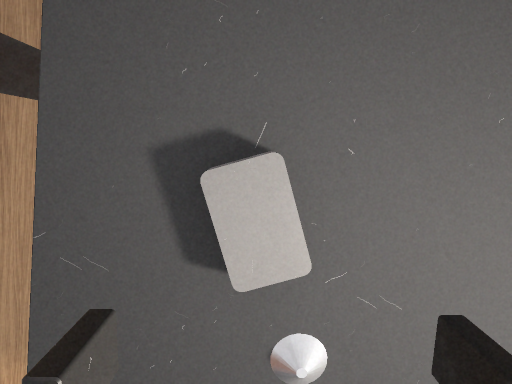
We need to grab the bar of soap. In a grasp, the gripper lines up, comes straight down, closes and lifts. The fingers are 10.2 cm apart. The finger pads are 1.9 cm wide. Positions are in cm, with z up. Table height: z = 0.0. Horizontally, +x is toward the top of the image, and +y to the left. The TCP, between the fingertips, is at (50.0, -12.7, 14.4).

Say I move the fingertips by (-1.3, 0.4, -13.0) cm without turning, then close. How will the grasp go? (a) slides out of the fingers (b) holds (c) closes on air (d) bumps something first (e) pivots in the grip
b

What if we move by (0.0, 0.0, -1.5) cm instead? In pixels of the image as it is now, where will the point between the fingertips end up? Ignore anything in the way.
(274, 317)
